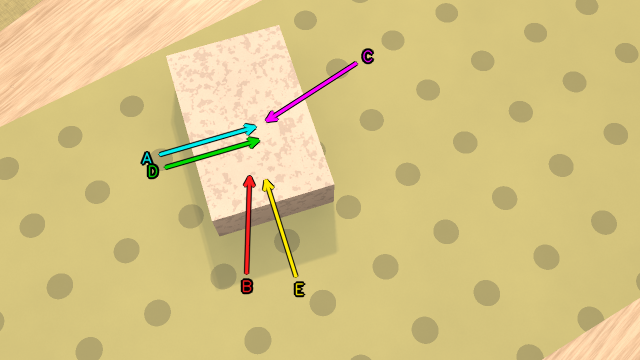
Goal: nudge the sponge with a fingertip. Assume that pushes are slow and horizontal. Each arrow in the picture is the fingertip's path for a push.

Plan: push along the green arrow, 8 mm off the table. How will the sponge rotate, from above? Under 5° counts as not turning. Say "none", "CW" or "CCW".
CCW
